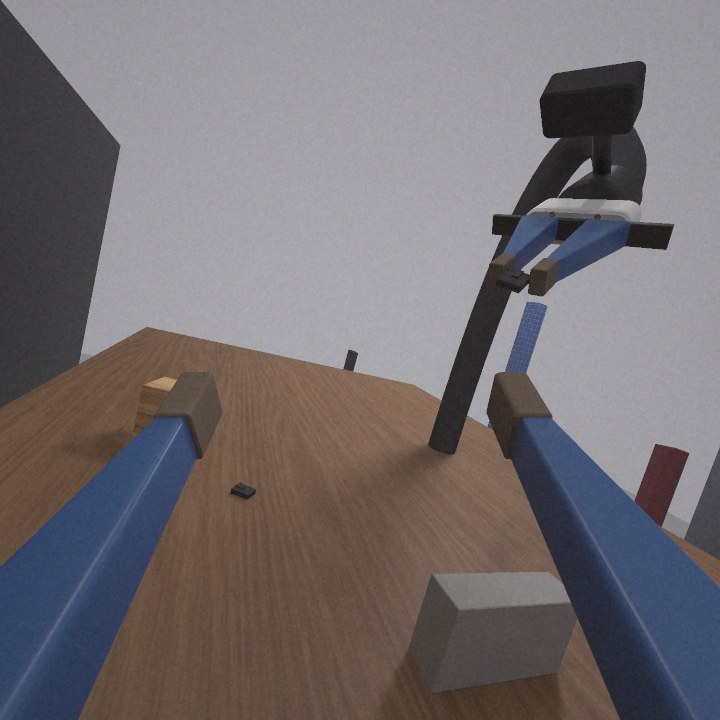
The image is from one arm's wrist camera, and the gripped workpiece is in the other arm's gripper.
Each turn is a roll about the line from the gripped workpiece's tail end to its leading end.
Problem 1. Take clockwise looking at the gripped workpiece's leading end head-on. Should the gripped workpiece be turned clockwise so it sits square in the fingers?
no
